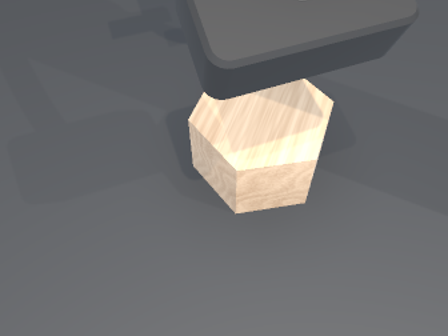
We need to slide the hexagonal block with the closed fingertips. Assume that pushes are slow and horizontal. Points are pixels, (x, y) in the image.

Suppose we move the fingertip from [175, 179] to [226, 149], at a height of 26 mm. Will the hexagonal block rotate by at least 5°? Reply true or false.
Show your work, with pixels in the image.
In the image, it goes mostly right.
The center of mass is at [260, 135]. Projected to the push's height, it's at [260, 129].
The push's line passes through the center of mass.
Pushing right, through the center of mass, slides it with almost no turn.
Answer: false
